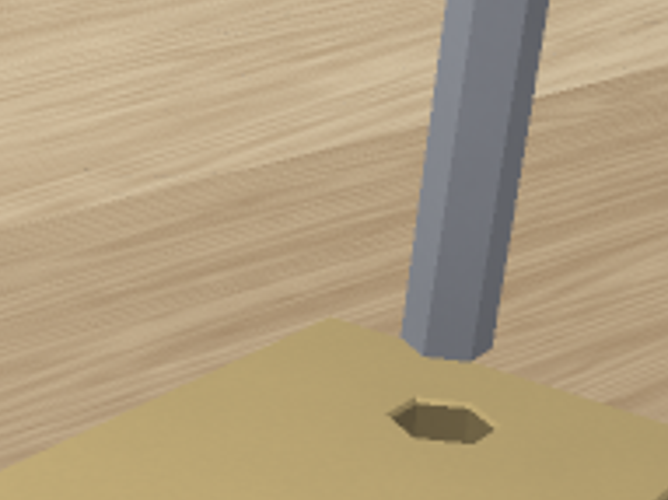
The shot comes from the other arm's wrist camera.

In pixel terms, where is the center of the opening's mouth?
(443, 420)
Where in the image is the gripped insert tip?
(446, 342)
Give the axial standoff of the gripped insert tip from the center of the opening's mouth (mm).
7.4 mm
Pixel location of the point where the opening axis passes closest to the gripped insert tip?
(453, 344)
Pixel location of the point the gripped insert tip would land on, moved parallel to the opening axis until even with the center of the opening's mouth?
(436, 417)
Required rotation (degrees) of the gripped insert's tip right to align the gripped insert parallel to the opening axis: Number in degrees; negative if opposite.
1
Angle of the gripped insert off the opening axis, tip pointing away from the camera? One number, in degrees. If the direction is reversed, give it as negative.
2
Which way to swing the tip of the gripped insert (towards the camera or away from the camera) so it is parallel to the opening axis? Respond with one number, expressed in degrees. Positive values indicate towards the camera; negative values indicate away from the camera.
2
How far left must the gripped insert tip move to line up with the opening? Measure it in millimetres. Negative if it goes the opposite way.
-0.6
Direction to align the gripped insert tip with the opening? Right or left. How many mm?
right, 0.6 mm
